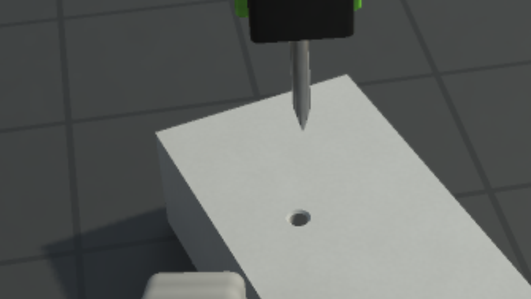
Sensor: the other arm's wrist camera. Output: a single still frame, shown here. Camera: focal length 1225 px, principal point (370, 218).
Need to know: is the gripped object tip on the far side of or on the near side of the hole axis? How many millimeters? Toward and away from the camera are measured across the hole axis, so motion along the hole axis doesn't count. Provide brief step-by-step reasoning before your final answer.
Tip at (303, 129), hole at (298, 217)
Gap along the axis ≈ 15.8 mm
Pushed straight in, it lands at (306, 216)
Its miss has a component of 0.6 px to the far side
Scale that way ≈ 4.77 px/mm
Offset = 0.6 / 4.77 = 0.1 mm
So: 0.1 mm to the far side
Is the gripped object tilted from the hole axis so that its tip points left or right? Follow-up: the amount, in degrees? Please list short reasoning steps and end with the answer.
Tip at (303, 129)
10 mm back along its center line: (299, 63)
If it were straight, that would be at (300, 68)
The difference has a component of 0.6 px left
At about 7.84 px/mm, that's 0.6 / 7.84 = 0.1 mm
Its tail end leans asin(0.1 / 10) = 1° that way, so its tip points right
So: 1 degree right
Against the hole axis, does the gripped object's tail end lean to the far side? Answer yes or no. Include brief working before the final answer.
If it were straight, the gripped object would be seen about 52° from end-on
It's seen about 58° from end-on
Its tail end leans 58 - 52 = 6° to the far side, so its tip points to the near side
So: yes
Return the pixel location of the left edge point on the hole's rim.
(289, 218)
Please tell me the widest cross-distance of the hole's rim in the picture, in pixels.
19
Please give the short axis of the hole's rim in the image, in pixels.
13
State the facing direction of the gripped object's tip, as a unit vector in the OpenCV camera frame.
[0.01, 0.81, 0.59]
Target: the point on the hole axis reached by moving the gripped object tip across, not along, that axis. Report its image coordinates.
(294, 130)
